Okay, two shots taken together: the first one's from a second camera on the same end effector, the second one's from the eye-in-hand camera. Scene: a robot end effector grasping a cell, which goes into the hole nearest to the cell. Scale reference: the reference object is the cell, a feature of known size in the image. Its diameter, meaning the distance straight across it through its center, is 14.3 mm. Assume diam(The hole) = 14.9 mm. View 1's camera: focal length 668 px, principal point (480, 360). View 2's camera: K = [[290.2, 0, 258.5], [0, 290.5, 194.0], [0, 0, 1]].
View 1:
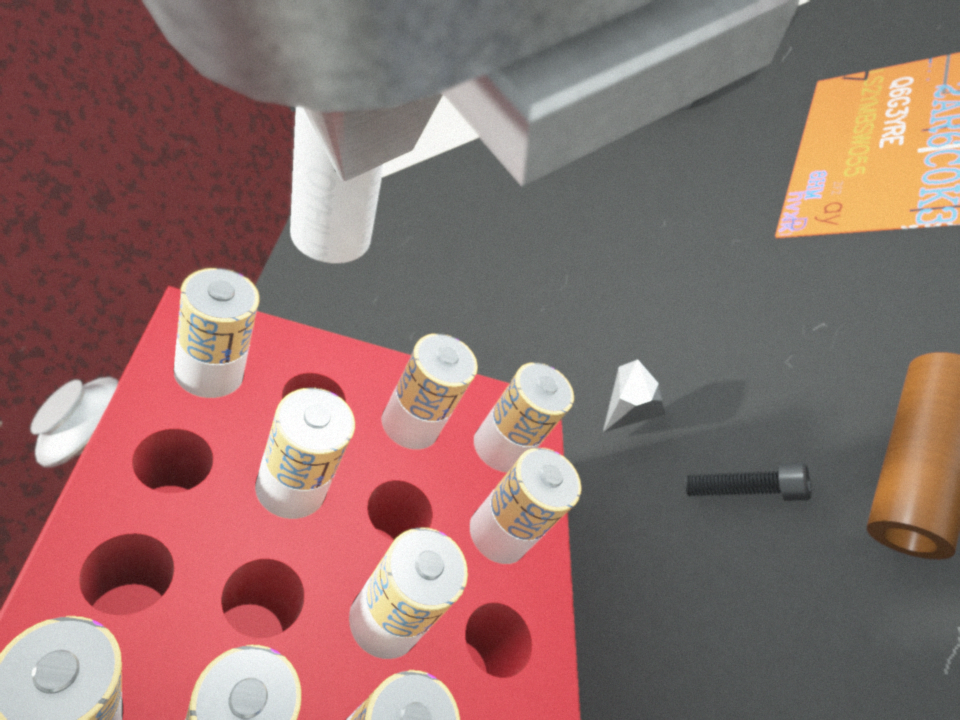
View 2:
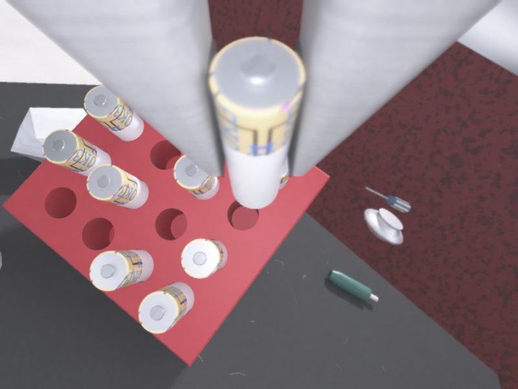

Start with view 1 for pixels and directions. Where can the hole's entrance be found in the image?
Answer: (314, 398)

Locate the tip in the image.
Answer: (331, 236)

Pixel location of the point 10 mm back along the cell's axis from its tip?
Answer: (335, 194)

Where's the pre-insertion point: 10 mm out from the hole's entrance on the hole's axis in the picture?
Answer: (323, 372)

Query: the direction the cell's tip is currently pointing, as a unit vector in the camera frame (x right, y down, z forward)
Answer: [-0.25, 0.58, 0.77]

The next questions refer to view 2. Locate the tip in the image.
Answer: (255, 187)

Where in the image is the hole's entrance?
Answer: (243, 214)

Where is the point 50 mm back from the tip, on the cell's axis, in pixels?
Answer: (257, 72)

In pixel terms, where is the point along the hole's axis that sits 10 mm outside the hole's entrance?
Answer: (242, 212)

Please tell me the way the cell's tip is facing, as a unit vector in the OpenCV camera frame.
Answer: [-0.02, 0.31, 0.95]

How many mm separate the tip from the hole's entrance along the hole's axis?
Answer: 45.8 mm

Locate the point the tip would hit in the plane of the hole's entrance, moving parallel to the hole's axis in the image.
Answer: (255, 206)

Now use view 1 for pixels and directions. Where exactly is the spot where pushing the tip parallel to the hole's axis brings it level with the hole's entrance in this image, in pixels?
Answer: (288, 382)

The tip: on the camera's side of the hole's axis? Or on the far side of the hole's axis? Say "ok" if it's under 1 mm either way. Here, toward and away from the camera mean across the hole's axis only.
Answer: far side

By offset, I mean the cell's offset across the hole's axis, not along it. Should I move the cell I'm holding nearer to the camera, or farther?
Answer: I should move it nearer.

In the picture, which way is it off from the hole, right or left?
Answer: left

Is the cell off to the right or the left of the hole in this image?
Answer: The left

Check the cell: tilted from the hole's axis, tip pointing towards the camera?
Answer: no

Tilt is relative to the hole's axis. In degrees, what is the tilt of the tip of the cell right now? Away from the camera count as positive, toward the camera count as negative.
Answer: +5°

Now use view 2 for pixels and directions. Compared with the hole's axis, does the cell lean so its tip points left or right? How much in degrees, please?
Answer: left, 1°
